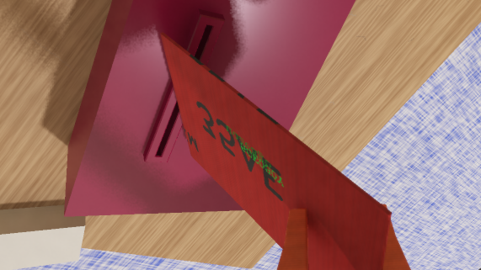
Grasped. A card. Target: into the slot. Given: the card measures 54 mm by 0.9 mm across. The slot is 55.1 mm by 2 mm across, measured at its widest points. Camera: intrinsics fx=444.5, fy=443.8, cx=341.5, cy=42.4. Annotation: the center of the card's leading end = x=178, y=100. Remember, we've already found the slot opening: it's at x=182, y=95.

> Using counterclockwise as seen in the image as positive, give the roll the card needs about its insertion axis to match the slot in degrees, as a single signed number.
-28
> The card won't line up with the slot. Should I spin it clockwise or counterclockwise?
Spin it 28° clockwise.
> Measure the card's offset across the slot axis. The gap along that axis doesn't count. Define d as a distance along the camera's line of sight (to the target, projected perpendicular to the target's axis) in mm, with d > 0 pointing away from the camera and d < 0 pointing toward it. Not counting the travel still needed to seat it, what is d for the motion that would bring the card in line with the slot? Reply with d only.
0.8
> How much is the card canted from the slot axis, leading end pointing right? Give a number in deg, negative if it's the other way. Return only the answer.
-22
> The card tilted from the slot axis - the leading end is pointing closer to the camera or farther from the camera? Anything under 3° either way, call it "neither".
neither
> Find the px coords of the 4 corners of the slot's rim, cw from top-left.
x=206, y=26, x=212, y=27, x=161, y=155, x=155, y=155
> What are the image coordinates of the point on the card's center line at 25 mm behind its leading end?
x=222, y=140
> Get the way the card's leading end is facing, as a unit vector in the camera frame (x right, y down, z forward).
[-0.73, -0.41, 0.55]
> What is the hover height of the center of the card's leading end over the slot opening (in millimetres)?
3.0
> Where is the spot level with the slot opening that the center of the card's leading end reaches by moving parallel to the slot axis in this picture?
x=176, y=94
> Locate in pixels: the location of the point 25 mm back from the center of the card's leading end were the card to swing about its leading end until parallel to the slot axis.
x=190, y=153
